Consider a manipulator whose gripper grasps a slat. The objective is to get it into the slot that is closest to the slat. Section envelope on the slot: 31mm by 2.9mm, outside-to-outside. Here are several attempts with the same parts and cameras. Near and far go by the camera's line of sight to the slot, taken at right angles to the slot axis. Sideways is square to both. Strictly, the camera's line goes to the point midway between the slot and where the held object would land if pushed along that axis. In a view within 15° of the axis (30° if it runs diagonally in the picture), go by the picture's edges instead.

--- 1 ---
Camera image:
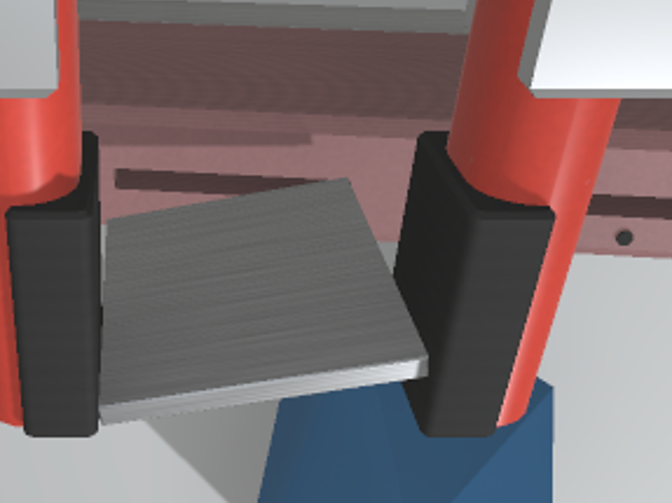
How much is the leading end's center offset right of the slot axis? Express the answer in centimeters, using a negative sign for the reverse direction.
0.0
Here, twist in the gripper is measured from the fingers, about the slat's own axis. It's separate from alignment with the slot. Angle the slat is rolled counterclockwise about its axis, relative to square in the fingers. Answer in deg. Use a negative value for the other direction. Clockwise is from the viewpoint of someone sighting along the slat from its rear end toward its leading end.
+11
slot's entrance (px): [230, 184]
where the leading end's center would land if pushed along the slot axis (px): [229, 184]

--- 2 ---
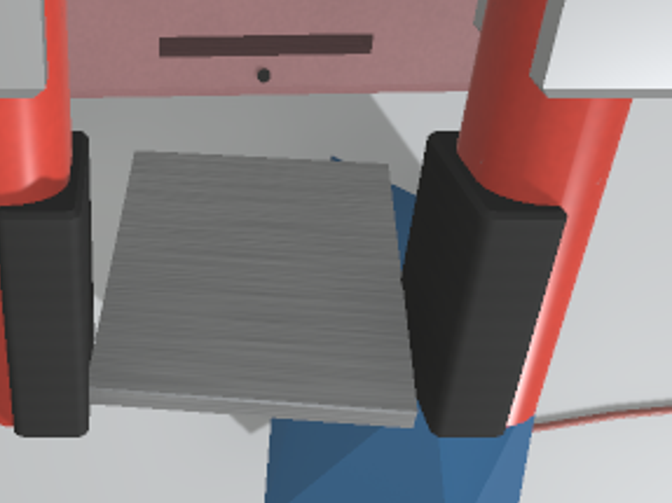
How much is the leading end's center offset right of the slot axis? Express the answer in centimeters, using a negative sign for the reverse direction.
-0.6
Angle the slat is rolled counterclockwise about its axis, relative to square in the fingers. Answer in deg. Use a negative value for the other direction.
+1
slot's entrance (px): [265, 45]
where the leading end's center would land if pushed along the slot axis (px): [236, 79]

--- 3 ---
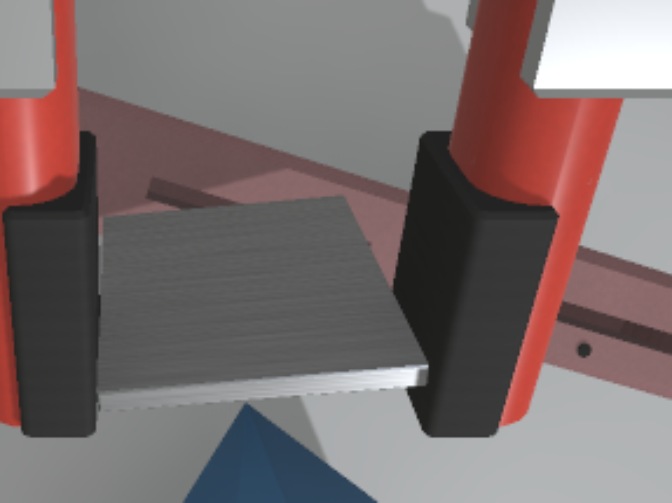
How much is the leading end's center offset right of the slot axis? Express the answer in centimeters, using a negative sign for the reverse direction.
-0.6
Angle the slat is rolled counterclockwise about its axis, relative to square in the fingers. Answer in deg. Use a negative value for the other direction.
+5
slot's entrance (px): [260, 221]
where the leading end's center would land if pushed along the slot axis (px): [218, 210]

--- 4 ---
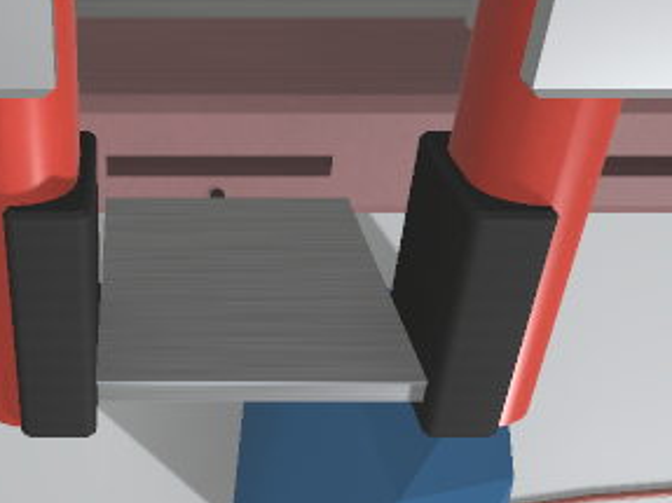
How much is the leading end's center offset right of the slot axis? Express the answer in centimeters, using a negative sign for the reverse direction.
0.0
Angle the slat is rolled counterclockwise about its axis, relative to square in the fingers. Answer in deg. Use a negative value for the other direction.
0
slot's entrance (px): [218, 166]
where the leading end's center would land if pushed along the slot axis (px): [218, 166]

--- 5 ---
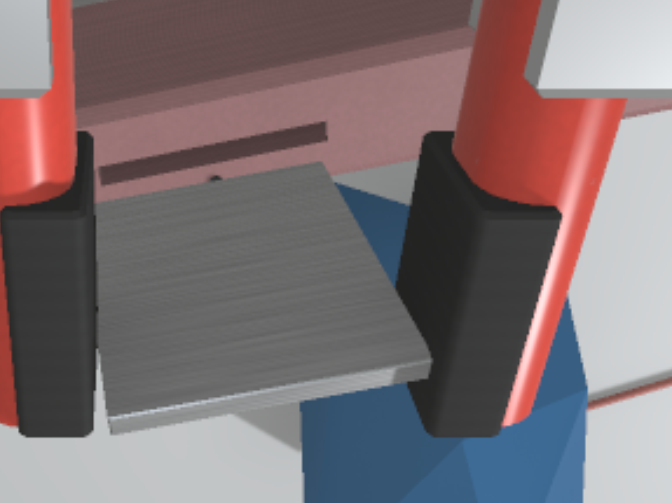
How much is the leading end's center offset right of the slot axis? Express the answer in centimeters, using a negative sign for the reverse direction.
-0.2
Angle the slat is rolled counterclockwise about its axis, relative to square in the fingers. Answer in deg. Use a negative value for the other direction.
+8
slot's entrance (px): [211, 154]
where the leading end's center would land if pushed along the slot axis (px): [194, 147]

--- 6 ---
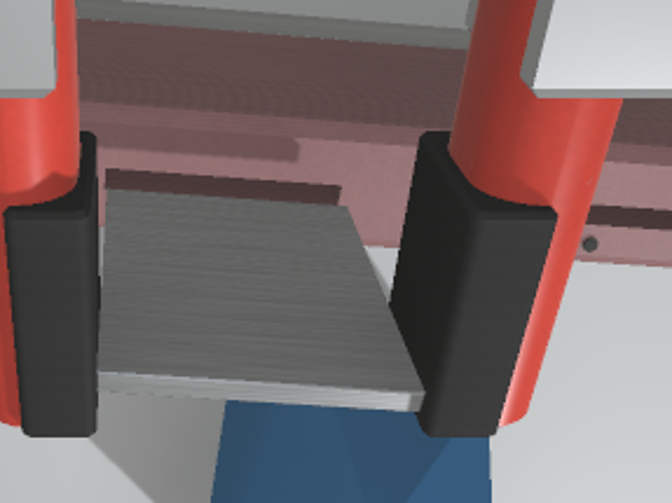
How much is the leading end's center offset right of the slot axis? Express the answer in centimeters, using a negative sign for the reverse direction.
0.0
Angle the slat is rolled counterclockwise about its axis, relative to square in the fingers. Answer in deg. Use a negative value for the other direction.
-4
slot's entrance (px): [223, 187]
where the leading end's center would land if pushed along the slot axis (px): [223, 187]

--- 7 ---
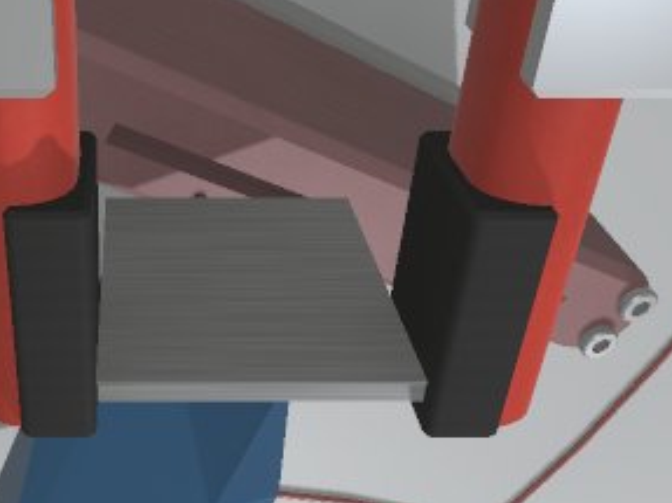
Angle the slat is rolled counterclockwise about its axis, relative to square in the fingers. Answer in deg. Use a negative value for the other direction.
0
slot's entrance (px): [216, 173]
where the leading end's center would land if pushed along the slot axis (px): [218, 189]

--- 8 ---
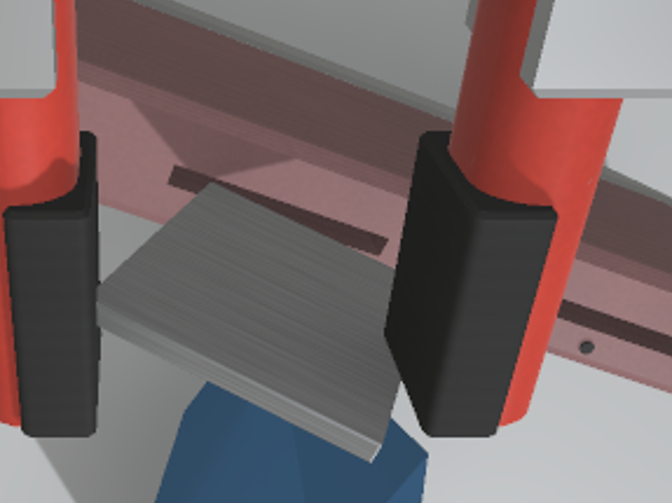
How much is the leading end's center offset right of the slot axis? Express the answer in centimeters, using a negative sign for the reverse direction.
+0.3
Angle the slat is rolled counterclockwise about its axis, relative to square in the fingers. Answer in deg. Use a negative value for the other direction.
-19
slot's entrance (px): [280, 211]
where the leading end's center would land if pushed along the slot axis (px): [307, 217]
